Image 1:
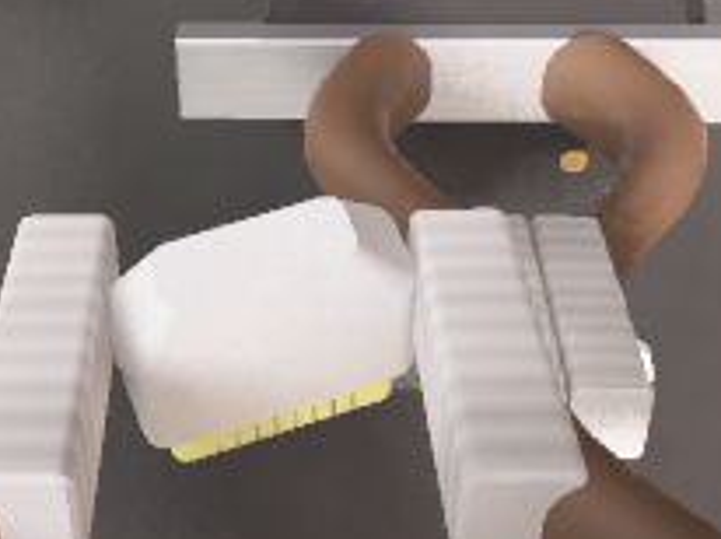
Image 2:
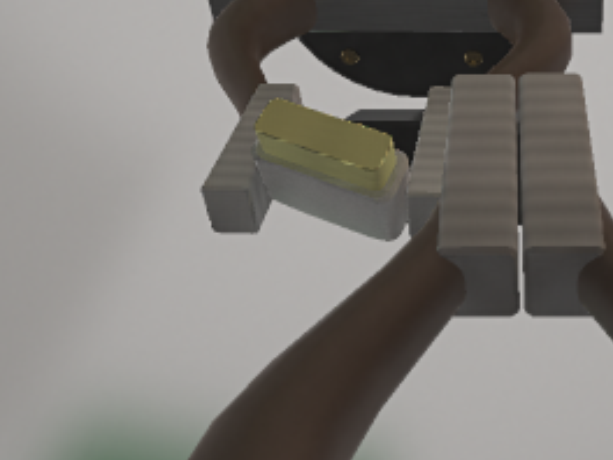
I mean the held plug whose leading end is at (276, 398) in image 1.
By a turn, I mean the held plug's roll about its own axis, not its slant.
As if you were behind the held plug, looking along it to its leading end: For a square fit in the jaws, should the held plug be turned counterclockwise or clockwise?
clockwise
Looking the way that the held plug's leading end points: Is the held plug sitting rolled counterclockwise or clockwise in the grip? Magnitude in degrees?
counterclockwise, 16°
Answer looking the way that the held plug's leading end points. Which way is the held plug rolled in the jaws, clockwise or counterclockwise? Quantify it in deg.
counterclockwise, 16°
